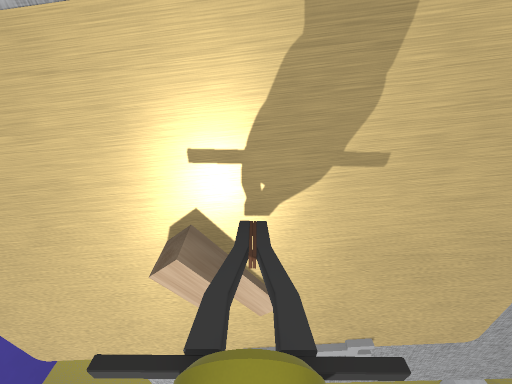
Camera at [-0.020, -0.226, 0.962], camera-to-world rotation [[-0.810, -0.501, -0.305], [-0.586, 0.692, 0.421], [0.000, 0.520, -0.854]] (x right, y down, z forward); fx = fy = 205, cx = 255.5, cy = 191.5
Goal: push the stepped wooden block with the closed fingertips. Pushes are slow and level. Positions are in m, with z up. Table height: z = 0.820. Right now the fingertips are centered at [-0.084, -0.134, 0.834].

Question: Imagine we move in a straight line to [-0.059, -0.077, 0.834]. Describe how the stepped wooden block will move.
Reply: It slides, and turns counterclockwise by about 20° (seen from above).
